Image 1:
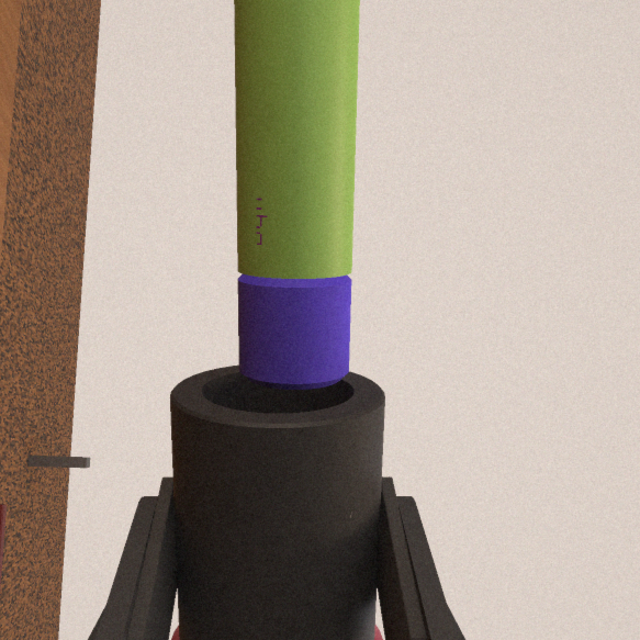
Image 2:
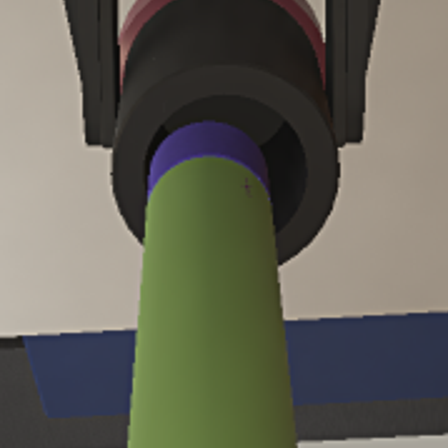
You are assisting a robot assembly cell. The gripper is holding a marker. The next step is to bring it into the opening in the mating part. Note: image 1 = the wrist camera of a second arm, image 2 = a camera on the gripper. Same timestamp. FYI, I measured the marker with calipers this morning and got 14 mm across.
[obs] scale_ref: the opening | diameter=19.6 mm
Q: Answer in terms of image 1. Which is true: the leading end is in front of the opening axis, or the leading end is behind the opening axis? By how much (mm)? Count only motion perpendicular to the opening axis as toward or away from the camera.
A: In front, 0.5 mm

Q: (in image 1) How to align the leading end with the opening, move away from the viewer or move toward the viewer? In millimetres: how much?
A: Away, 0.5 mm

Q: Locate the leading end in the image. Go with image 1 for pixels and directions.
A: (294, 376)

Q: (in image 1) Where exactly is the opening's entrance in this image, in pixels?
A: (278, 389)

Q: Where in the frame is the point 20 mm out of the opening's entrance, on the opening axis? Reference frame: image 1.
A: (278, 230)

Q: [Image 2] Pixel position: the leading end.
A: (208, 176)

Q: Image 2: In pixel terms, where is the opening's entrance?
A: (225, 174)

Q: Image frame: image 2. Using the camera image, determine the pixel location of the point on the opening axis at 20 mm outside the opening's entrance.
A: (227, 236)

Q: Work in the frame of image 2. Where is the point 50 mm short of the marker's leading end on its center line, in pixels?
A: (211, 360)

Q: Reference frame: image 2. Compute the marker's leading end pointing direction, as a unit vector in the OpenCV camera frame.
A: [-0.02, -0.46, 0.89]

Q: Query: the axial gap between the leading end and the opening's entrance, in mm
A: 1.9 mm

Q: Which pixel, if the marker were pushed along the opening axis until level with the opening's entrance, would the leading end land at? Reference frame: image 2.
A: (208, 170)

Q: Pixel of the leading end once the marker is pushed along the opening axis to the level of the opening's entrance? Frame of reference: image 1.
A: (293, 390)

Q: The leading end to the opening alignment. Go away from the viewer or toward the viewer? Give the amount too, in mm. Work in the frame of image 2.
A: Away, 0.5 mm
